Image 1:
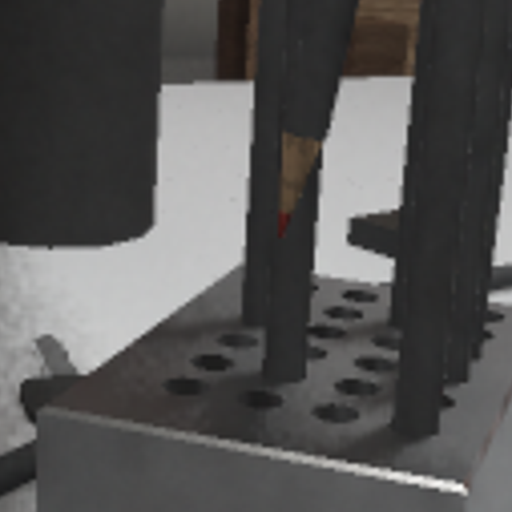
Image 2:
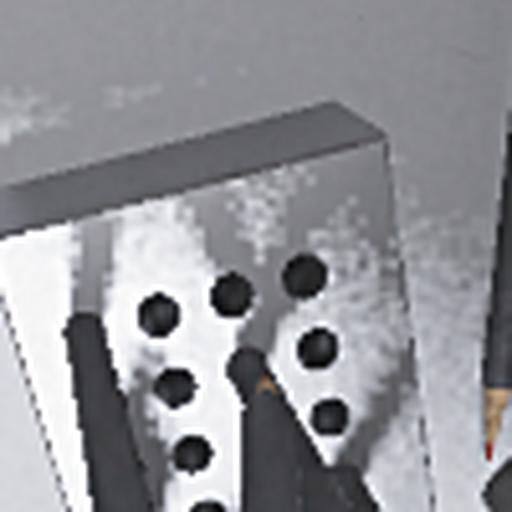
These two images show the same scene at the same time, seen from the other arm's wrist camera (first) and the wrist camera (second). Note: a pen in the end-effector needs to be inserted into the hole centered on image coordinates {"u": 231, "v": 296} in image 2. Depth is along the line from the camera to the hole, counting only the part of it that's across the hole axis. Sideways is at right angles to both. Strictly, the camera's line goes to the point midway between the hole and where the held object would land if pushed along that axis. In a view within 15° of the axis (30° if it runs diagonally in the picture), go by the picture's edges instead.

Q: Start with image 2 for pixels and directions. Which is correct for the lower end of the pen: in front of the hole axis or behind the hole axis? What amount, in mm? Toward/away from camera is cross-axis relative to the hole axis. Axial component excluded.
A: 5.2 mm behind
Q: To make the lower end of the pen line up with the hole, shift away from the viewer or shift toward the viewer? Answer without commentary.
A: Toward
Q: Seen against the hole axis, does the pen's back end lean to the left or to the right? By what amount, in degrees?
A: 8° left
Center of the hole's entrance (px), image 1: x=259, y=399
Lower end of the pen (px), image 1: x=280, y=236
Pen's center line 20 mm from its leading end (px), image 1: x=307, y=116
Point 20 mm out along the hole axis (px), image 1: x=267, y=283
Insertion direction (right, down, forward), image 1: [-0.07, 0.93, 0.36]
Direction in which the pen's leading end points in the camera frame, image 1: [-0.21, 0.88, 0.42]
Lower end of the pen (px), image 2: x=265, y=375
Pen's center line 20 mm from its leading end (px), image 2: x=267, y=421
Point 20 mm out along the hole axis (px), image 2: x=251, y=329
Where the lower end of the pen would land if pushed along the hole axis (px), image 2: x=238, y=327
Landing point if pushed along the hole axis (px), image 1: x=269, y=389
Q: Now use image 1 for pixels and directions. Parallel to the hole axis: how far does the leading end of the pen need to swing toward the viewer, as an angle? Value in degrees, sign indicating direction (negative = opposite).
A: 4
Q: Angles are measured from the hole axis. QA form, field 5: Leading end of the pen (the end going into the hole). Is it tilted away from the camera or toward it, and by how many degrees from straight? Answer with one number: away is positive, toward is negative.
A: 4°
